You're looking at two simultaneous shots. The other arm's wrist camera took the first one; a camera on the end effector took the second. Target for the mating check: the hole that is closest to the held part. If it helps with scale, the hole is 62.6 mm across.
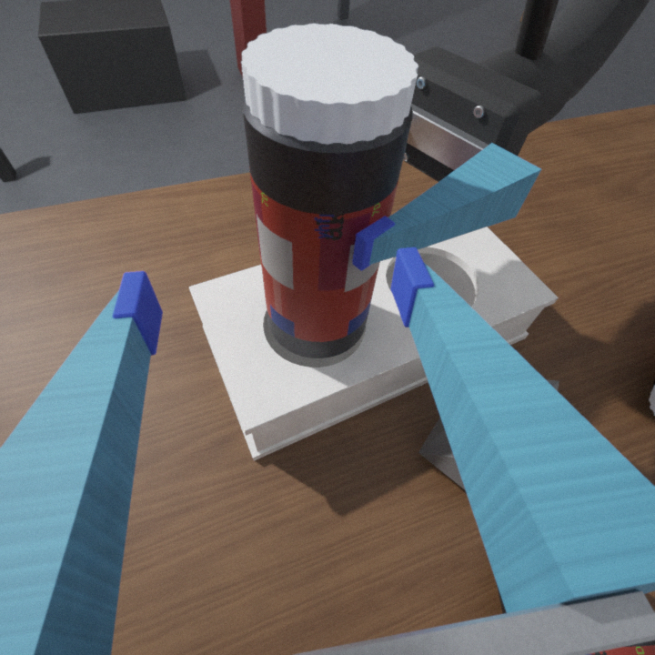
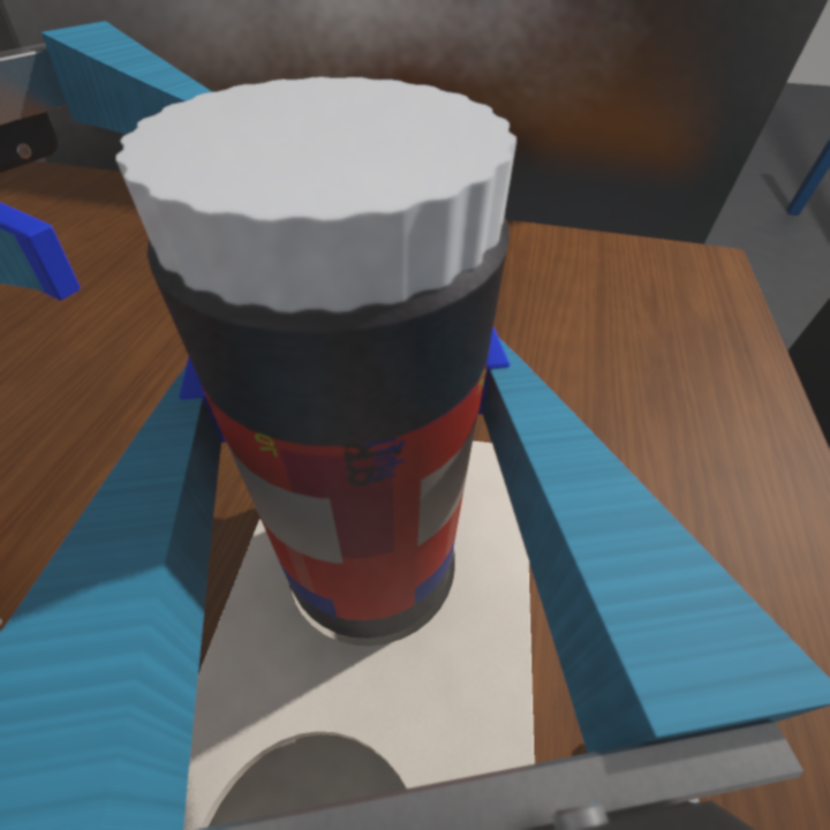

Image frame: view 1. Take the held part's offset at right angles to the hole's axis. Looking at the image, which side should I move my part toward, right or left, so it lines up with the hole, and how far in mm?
Left, 1.4 mm
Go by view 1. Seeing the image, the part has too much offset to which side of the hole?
The right
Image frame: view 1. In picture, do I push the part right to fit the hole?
No
